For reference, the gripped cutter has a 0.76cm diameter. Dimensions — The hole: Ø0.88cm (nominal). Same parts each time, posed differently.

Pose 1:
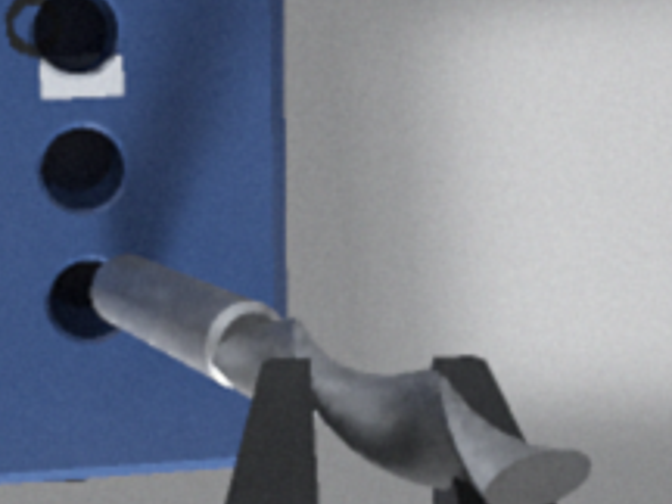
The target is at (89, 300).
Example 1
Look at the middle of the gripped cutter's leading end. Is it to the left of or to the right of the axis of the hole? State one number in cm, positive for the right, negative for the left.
0.35
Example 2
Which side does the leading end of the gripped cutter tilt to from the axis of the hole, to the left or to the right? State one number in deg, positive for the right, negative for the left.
-16
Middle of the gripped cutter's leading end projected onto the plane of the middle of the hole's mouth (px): (122, 285)
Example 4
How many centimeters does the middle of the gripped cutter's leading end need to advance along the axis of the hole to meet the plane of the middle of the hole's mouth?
Can't tell exactly when looking along the axis: probably 0.00 to 1.00 cm. A side view would settle it.

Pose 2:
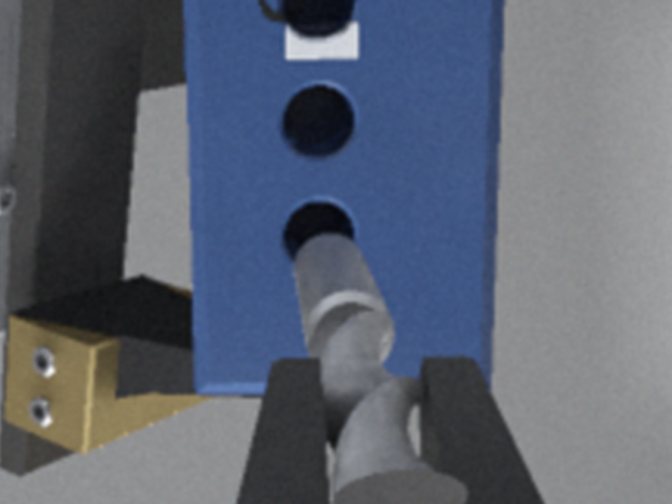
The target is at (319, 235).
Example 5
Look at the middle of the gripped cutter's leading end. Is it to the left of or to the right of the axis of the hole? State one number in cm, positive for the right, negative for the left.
0.00
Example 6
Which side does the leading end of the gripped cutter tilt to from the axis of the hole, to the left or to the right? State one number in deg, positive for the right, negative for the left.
0
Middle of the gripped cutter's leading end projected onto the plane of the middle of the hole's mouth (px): (319, 235)
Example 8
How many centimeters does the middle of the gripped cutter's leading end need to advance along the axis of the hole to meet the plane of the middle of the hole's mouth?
Can't tell exactly when looking along the axis: probably 1.30 to 3.00 cm. A side view would settle it.

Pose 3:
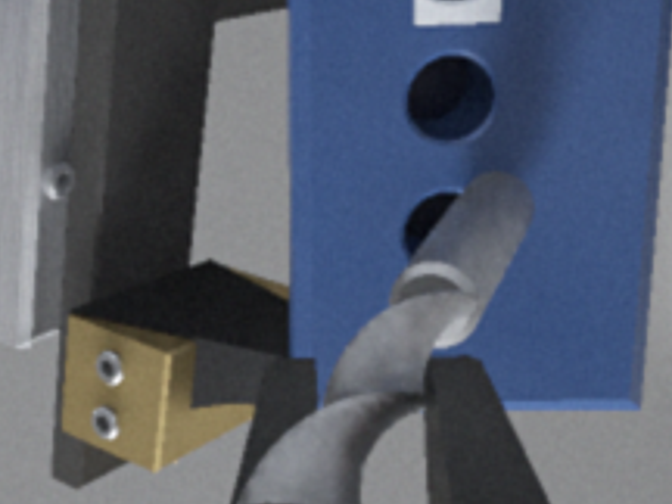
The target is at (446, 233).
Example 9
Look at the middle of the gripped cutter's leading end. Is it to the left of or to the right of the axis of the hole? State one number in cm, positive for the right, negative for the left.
0.47
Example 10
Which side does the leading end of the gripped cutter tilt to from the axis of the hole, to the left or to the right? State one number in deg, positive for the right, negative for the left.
20
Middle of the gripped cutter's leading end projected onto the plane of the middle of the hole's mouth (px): (494, 202)
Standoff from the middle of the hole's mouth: 0.16 cm

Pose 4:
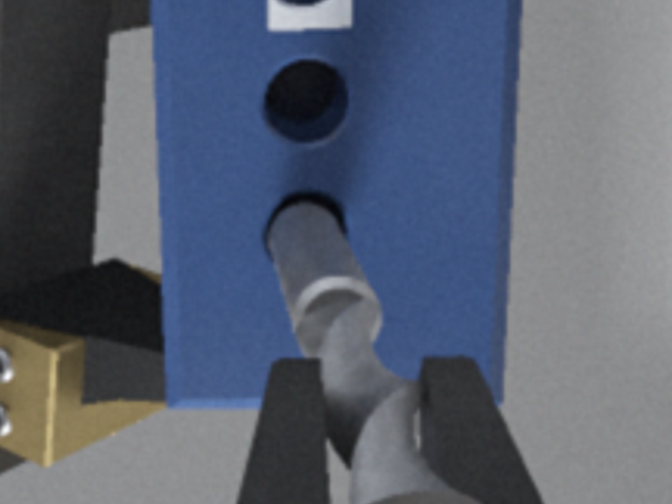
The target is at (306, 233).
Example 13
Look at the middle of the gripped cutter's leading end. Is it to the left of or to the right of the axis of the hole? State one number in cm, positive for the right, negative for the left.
-0.04
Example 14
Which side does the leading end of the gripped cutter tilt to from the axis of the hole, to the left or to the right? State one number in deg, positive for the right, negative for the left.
-3
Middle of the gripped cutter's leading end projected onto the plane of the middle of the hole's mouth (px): (303, 236)
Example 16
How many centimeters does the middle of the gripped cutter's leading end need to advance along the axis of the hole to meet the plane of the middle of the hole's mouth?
Can't tell exactly when looking along the axis: probably 0.00 to 0.80 cm. A side view would settle it.

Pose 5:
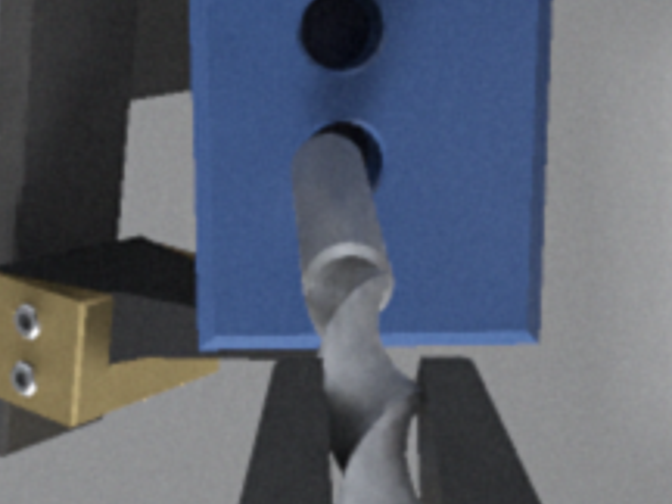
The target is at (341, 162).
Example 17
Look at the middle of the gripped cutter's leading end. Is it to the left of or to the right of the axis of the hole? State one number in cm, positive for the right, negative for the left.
-0.18
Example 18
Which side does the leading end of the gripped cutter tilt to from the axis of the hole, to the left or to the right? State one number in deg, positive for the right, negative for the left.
-1
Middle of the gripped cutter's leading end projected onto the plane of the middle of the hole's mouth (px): (324, 163)
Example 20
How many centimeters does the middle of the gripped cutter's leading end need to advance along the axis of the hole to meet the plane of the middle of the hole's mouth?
Can't tell exactly when looking along the axis: probably 0.00 to 1.10 cm. A side view would settle it.

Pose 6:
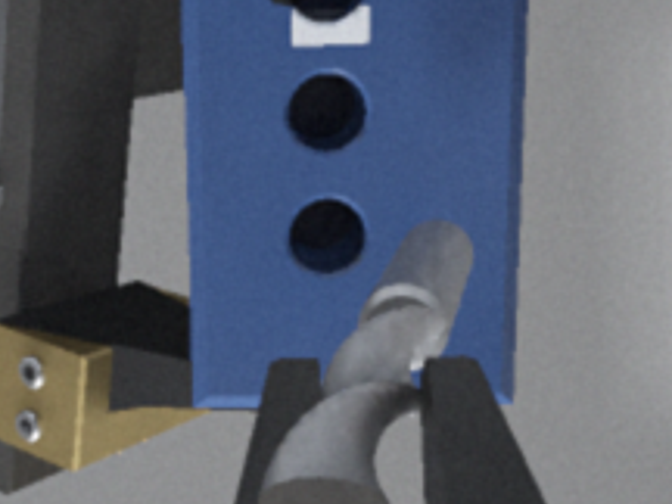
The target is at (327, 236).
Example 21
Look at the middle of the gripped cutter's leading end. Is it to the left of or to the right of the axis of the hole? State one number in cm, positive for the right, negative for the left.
1.10
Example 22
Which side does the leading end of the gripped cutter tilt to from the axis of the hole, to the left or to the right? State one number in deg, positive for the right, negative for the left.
13
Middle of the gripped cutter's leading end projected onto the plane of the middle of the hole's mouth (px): (424, 237)
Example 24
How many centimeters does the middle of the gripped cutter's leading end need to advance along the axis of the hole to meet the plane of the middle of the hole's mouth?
Can't tell exactly when looking along the axis: probably 0.30 to 1.90 cm. A side view would settle it.
